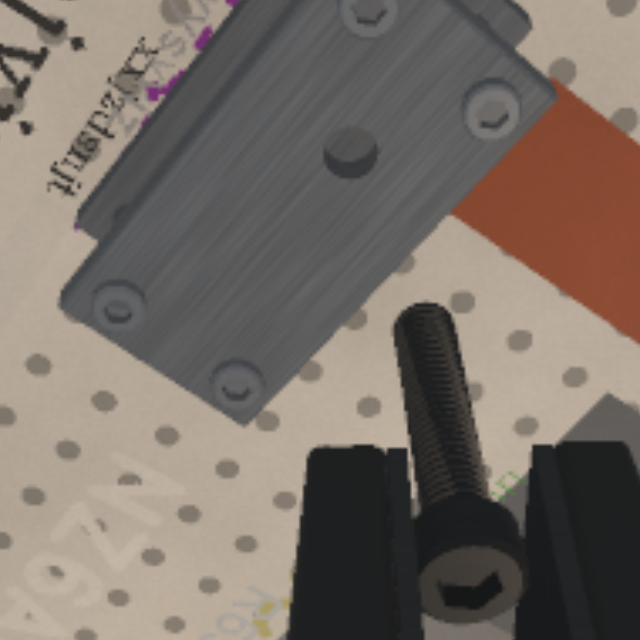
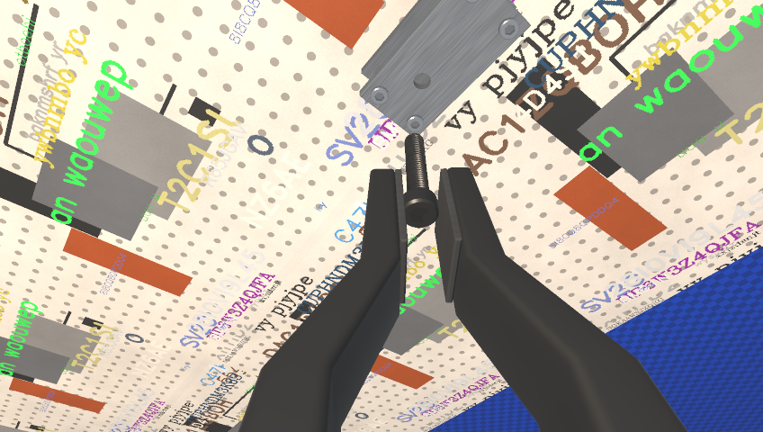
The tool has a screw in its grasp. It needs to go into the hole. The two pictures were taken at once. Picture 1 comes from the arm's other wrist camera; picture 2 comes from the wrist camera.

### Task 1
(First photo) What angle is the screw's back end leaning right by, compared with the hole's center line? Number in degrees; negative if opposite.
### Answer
1

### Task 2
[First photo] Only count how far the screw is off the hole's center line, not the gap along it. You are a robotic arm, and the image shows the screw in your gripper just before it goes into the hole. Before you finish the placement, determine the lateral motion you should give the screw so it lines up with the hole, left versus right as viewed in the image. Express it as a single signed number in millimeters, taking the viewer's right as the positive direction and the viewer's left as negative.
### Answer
-5.4 mm

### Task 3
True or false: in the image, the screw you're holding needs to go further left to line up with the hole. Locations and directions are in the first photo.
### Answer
True
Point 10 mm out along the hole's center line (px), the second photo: (424, 92)
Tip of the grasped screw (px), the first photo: (423, 327)
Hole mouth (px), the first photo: (350, 153)
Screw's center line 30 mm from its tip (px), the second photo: (418, 200)
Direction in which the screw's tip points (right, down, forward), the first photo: [-0.05, -0.69, 0.72]
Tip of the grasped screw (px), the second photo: (414, 141)

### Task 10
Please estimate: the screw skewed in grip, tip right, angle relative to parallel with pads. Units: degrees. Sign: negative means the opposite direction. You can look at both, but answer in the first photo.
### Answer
-2
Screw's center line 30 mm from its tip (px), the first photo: (460, 536)
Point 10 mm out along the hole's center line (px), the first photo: (354, 193)
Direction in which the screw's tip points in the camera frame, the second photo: [0.02, -0.64, 0.77]
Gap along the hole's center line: 4.03 cm
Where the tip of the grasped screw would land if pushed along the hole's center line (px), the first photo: (396, 140)
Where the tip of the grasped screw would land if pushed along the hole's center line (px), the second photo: (407, 84)
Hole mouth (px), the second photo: (422, 81)

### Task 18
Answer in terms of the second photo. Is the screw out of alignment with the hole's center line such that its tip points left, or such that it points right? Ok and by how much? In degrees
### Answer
Right, 1°
